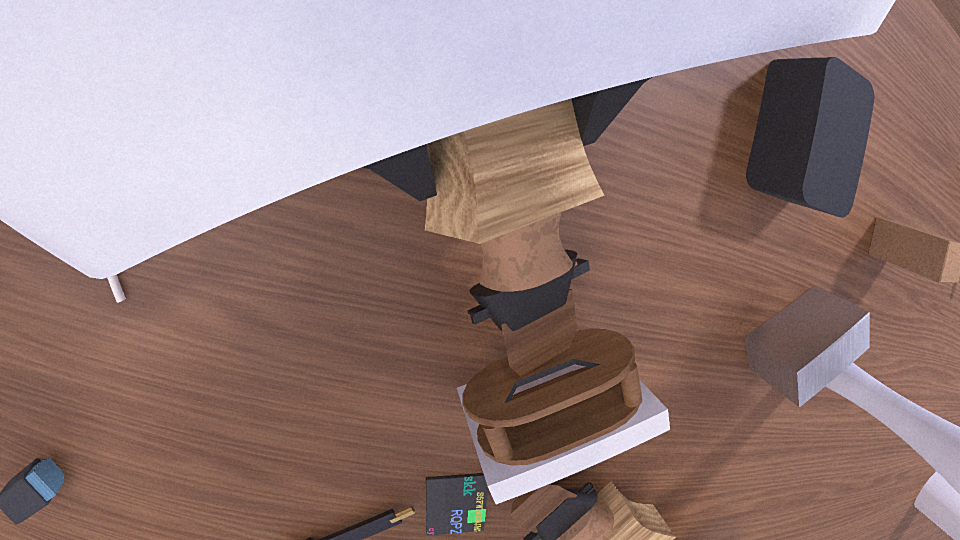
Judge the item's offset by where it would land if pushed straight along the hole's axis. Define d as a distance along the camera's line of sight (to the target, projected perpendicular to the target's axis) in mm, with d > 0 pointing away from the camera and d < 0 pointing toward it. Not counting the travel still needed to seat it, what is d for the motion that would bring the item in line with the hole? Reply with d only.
-4
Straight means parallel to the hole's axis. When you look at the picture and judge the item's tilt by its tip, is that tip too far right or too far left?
The tip is too far left.
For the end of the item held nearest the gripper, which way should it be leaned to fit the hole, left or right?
left
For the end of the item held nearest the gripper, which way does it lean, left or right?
right
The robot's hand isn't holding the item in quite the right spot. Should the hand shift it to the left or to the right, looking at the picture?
It should shift it to the right.
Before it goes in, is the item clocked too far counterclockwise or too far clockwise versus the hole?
counterclockwise
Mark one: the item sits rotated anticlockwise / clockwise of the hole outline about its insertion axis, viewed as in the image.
anticlockwise
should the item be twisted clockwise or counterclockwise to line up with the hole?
clockwise
